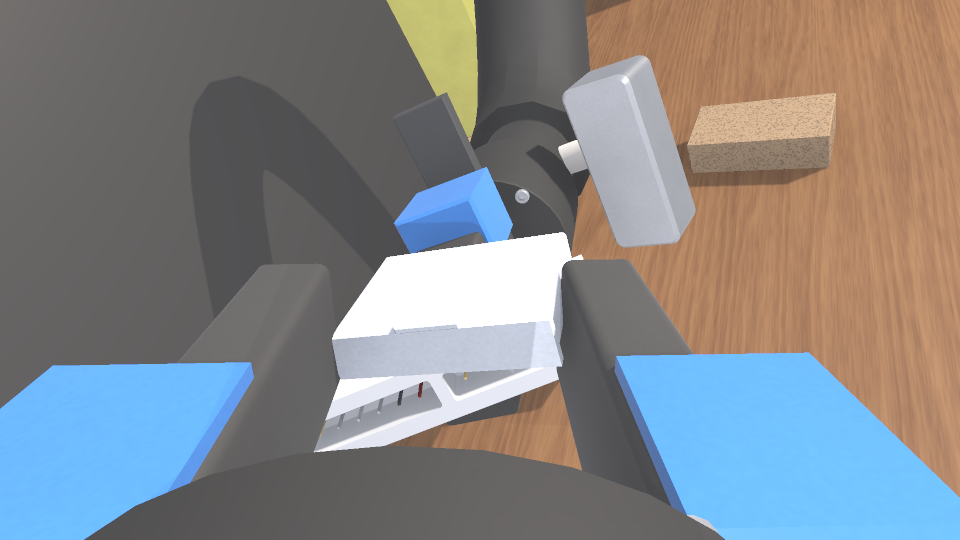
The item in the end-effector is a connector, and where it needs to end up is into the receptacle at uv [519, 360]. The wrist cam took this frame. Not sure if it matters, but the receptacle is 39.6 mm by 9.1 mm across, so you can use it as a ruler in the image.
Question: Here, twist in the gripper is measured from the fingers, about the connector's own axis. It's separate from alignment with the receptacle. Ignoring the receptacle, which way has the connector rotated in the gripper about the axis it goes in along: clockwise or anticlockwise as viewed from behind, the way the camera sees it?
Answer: anticlockwise

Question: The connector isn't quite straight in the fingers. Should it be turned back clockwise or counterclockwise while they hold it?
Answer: It should be turned back clockwise, 16 degrees.

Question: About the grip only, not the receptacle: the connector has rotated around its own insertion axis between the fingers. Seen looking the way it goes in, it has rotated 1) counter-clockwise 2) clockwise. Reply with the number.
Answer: 1

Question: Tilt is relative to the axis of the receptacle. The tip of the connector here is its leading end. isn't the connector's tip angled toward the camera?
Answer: yes

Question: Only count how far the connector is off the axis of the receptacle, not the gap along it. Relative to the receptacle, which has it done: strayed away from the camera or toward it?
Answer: toward

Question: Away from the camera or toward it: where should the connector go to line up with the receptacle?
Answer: Away from it

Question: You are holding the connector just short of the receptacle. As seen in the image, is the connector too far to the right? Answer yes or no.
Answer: No

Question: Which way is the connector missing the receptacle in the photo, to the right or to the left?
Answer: It's missing it to the left.

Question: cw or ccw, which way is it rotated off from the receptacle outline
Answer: cw

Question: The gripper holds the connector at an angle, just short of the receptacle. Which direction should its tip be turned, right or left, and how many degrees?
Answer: Left, 16 degrees

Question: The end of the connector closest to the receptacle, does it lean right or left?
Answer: It leans right.

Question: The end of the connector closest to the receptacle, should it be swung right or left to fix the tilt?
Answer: It should be swung left.
